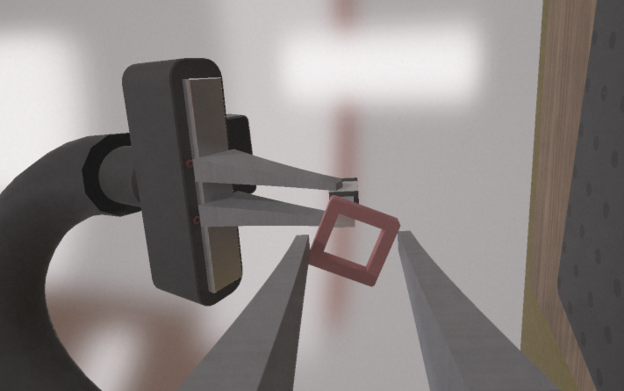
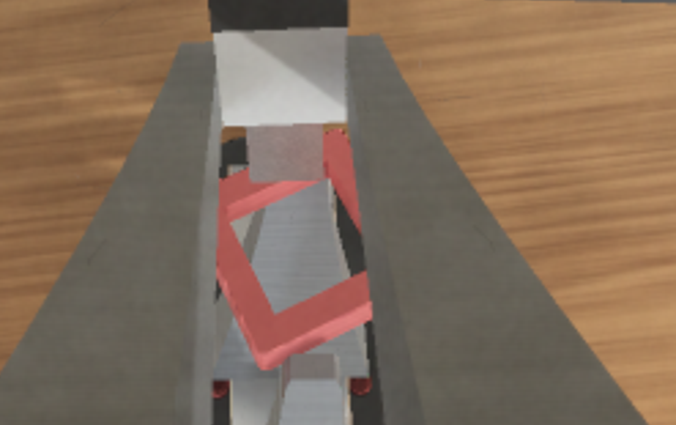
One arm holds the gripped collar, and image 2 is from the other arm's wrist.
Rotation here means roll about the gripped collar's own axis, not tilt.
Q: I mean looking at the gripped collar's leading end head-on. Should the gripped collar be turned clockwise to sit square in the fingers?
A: Yes
